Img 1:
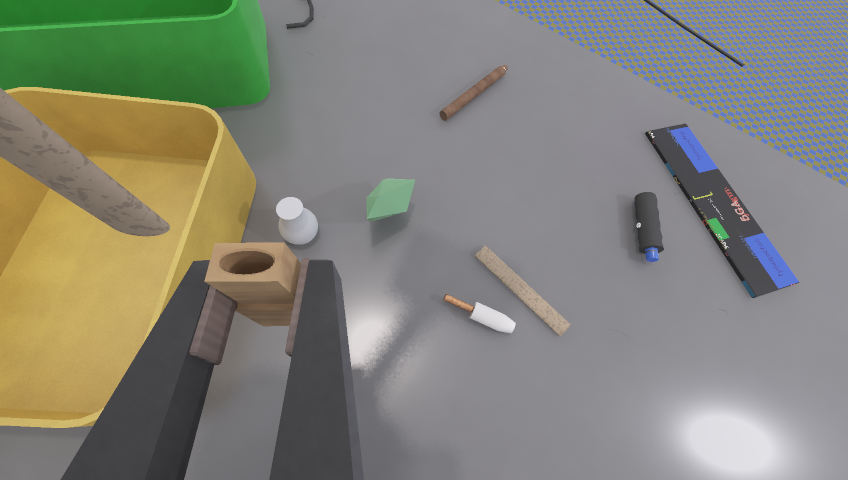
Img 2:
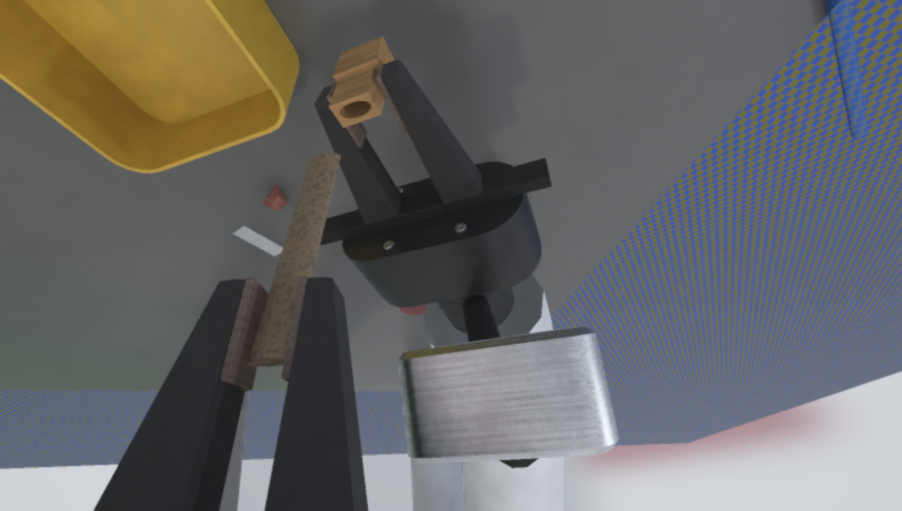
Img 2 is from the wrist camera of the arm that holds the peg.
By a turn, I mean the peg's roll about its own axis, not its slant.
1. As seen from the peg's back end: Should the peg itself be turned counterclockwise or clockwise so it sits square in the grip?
clockwise
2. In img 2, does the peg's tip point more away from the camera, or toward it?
away
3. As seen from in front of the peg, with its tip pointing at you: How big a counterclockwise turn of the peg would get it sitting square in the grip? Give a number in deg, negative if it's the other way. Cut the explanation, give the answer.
11
